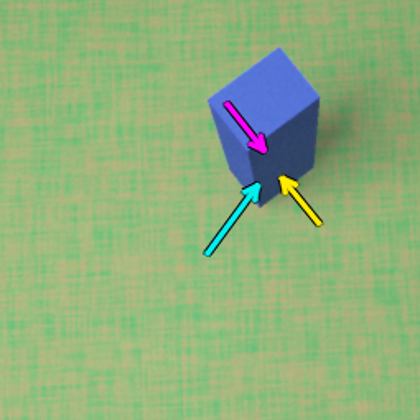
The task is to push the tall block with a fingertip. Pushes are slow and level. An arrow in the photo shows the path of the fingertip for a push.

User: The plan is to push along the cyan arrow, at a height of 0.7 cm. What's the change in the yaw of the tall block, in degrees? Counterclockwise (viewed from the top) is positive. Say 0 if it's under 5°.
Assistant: 0
